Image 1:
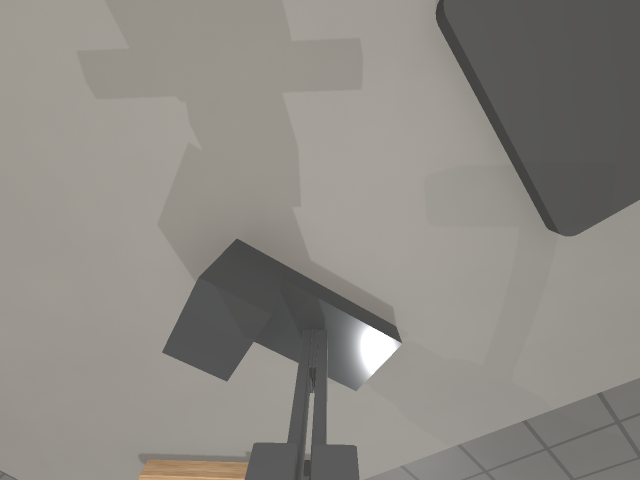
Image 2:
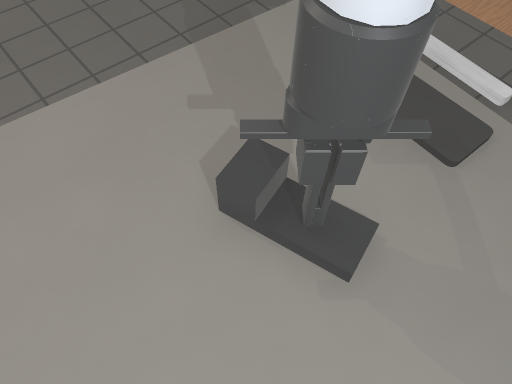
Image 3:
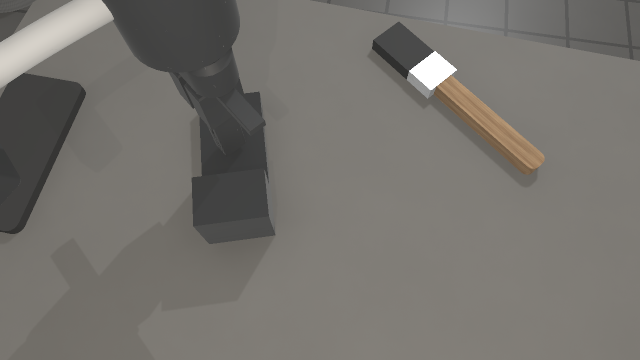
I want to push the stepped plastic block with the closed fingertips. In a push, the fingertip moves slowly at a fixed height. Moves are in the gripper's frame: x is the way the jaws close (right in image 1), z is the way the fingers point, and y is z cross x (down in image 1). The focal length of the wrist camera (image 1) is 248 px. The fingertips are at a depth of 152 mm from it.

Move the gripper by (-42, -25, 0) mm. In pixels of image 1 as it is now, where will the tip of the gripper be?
(243, 307)

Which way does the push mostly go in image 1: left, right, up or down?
left

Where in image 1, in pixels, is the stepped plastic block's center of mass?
(276, 317)

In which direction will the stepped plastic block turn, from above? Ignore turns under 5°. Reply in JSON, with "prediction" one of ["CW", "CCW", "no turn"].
{"prediction": "no turn"}
